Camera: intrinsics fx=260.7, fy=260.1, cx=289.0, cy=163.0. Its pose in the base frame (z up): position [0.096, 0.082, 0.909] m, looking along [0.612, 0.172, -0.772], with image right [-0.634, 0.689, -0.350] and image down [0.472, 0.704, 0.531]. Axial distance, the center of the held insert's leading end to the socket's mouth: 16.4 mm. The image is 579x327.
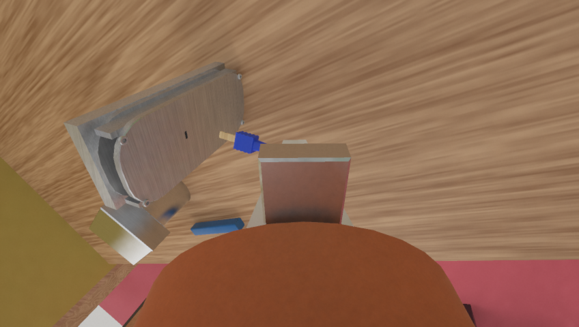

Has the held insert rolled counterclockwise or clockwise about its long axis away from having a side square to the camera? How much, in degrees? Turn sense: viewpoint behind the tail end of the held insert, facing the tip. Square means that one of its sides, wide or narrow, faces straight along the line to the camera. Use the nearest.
Can't tell exactly from this view: somewhere between 2° counterclockwise and 51° counterclockwise. I'd look again from closer, or from another side.

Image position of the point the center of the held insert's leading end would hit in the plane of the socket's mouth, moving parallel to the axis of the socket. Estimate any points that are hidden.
(196,128)

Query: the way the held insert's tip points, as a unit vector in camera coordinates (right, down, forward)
[-0.93, -0.29, 0.23]

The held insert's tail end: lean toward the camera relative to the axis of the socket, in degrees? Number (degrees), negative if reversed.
-2

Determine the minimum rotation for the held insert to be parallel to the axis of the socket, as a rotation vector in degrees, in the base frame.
[0, 0, 3]

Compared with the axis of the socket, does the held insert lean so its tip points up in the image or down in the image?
up

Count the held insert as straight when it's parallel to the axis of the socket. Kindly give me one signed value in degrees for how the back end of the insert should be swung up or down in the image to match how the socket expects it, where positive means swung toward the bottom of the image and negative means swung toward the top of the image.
-3°

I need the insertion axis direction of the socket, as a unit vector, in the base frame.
[0.64, -0.77, 0.00]

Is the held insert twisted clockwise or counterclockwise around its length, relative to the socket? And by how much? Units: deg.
Unclear from this view: somewhere between 58° clockwise and 9° clockwise. I'd look again from closer, or from another side.

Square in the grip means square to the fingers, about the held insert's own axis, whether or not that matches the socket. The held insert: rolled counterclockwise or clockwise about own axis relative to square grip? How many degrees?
Hard to tell from this view: probably between 47° clockwise and 2° counterclockwise. I'd look again from closer, or from another side.

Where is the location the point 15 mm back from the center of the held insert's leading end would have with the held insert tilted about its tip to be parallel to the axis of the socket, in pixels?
(242,139)

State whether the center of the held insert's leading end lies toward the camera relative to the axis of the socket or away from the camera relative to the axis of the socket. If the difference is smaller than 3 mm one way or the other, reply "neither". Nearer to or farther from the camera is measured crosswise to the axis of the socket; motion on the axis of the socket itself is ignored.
away

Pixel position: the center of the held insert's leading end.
(219,134)

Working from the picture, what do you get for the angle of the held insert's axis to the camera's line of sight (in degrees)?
61°

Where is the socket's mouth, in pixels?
(186,134)

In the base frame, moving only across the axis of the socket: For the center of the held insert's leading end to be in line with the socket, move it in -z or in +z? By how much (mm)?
+z, 9.8 mm

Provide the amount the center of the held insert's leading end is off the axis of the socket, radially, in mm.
9.8 mm

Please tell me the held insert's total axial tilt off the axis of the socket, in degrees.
3°
